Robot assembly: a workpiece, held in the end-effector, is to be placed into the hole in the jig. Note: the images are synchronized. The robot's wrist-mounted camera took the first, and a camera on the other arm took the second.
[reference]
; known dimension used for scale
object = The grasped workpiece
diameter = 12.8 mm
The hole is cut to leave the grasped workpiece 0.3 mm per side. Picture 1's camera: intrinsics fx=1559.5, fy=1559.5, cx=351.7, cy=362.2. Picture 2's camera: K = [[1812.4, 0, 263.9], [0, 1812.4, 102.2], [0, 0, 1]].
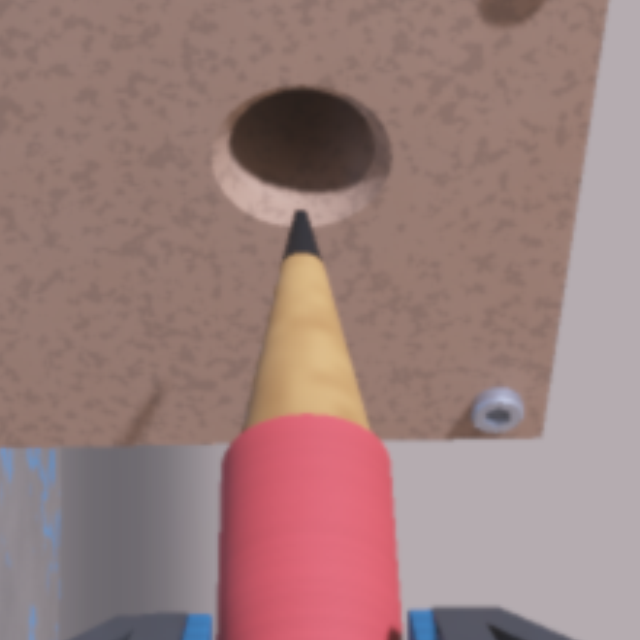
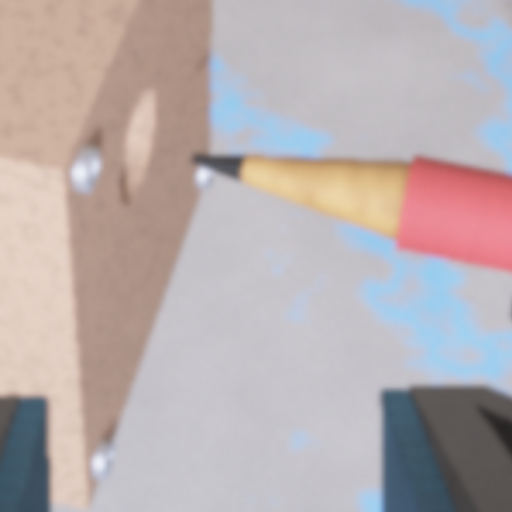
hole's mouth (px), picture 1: (302, 159)
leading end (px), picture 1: (300, 214)
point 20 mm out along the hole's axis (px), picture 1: (305, 312)
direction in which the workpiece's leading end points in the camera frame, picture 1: [-0.04, -0.72, 0.69]
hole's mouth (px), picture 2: (138, 146)
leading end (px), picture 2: (192, 158)
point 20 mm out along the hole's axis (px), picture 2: (281, 176)
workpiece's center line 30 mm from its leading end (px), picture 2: (410, 202)
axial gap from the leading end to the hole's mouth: 8 mm
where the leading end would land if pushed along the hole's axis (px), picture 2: (138, 147)
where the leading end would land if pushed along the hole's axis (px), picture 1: (299, 160)
